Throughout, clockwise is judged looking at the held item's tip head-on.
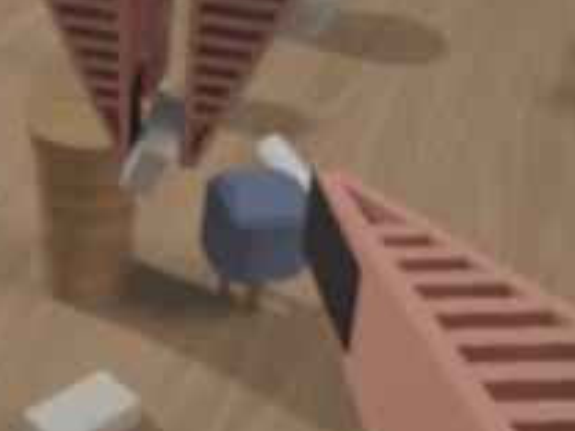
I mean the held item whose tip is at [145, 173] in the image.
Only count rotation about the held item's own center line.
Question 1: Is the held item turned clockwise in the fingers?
yes
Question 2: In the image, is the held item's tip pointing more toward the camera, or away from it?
toward
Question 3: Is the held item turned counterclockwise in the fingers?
no
